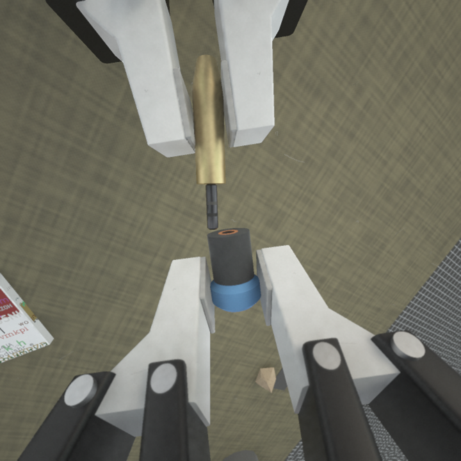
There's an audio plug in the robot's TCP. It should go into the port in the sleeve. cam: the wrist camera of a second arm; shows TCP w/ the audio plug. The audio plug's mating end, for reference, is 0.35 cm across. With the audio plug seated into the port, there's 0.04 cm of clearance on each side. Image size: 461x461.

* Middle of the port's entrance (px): (228, 232)
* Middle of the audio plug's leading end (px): (212, 229)
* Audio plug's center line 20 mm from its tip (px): (210, 163)
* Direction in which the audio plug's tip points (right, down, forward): [0.02, 0.98, 0.18]
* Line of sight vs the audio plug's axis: 80.0 degrees
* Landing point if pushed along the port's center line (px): (213, 234)
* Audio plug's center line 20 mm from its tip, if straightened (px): (203, 163)

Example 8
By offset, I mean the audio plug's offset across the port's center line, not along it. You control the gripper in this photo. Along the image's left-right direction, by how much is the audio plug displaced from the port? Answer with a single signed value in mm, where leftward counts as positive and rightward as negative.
+4.7 mm

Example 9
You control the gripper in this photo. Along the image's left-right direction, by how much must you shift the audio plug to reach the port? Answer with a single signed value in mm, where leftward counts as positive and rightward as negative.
-4.7 mm

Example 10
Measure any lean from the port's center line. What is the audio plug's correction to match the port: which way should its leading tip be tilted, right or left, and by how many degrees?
Right, 5.9 degrees

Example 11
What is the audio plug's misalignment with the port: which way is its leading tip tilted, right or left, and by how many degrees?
Left, 5.9 degrees
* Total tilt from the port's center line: 5.9 degrees
